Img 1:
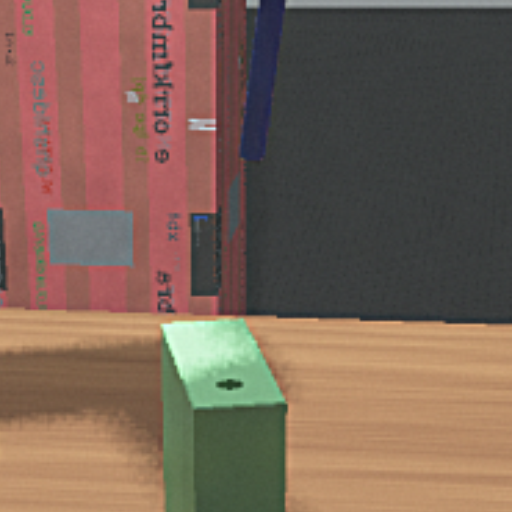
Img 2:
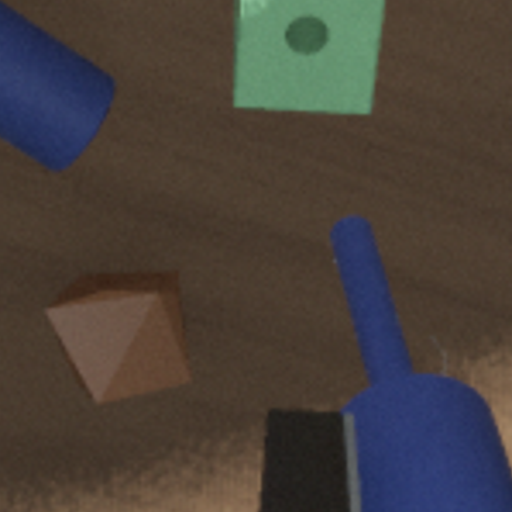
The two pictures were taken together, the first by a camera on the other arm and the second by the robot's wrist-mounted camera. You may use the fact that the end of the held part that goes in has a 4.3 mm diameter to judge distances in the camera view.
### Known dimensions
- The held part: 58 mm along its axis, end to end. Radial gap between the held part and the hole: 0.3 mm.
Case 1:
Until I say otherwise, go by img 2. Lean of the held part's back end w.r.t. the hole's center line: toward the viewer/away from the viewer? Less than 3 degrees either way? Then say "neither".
neither
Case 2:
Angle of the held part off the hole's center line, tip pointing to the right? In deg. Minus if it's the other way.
-7.2
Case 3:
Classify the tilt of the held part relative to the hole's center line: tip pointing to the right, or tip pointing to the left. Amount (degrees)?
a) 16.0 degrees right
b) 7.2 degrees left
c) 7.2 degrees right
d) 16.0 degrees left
b
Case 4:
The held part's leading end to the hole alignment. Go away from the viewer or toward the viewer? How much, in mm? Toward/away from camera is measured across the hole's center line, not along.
0.4 mm toward
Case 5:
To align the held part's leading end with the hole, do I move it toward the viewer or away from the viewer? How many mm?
0.4 mm toward
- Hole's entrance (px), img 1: (229, 384)
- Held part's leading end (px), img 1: (251, 158)
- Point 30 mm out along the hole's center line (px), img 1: (230, 214)
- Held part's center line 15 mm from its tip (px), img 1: (263, 65)
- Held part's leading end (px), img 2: (350, 232)
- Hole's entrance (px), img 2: (307, 35)
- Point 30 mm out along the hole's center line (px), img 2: (313, 180)
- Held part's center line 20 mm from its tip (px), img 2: (385, 357)
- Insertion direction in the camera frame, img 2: [0.02, -0.66, 0.75]
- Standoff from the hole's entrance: 39.1 mm
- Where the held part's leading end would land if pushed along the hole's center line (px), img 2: (338, 36)
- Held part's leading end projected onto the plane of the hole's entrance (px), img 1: (249, 383)
